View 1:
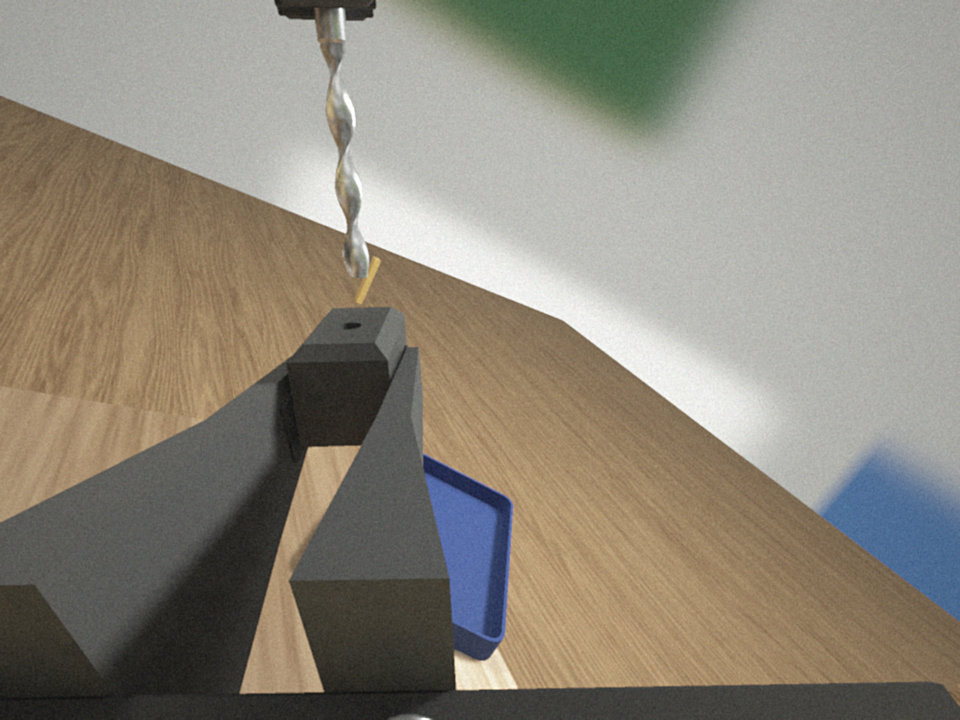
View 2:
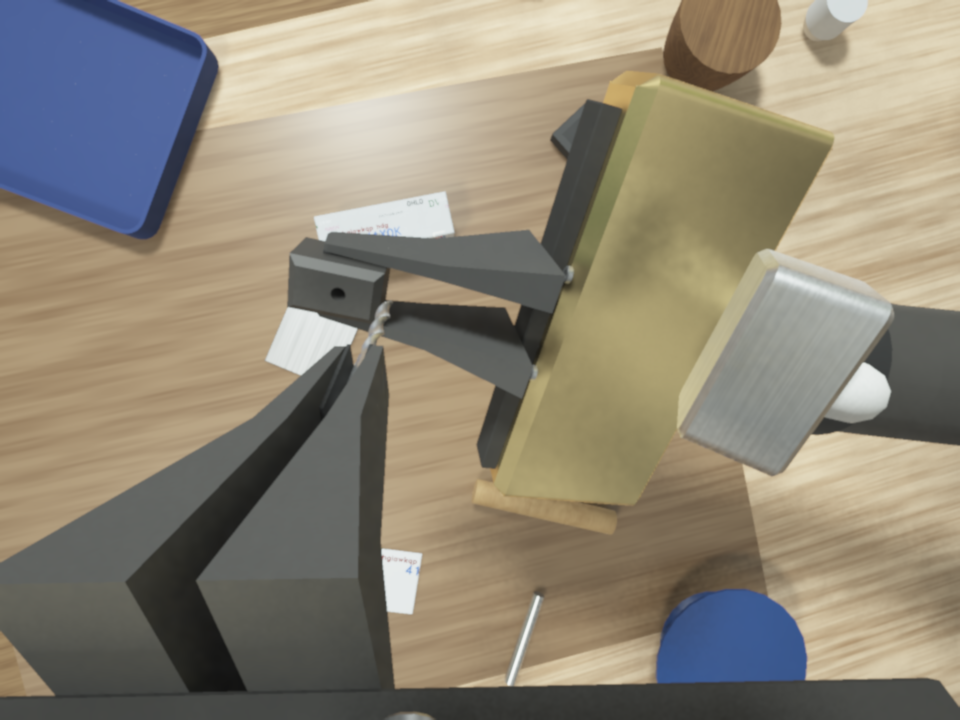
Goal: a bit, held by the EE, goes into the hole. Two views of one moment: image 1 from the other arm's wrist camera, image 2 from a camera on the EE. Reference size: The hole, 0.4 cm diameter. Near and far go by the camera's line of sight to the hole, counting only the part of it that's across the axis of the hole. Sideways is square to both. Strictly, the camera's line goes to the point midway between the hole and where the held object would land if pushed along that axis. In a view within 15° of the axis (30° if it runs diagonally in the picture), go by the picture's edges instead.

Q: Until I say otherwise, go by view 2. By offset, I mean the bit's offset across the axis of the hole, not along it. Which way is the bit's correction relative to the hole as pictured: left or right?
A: Left
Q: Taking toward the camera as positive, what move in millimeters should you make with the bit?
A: -9.2 mm
